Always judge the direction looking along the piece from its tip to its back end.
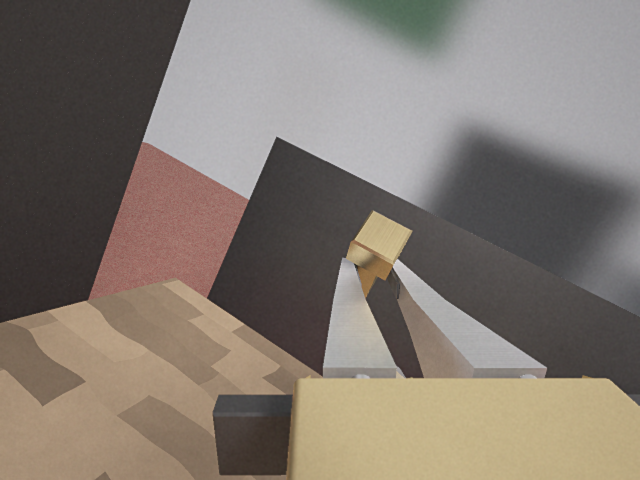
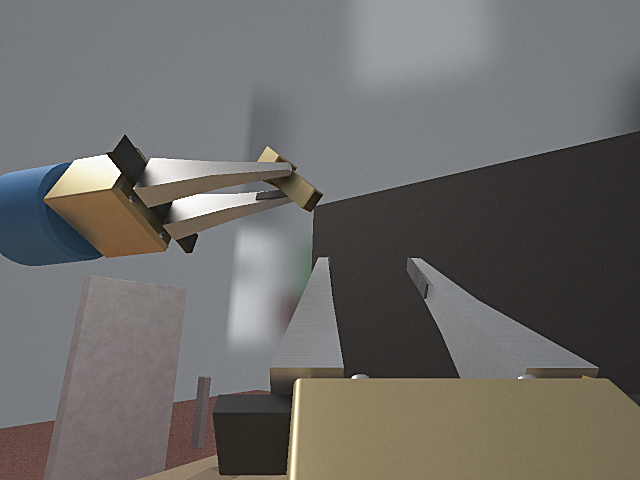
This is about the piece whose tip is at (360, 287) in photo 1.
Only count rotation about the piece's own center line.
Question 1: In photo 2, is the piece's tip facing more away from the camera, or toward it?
Toward
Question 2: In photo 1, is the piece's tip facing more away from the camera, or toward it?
Away
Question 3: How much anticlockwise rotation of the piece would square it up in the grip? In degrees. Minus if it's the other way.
-31
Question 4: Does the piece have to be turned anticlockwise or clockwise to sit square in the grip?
Clockwise
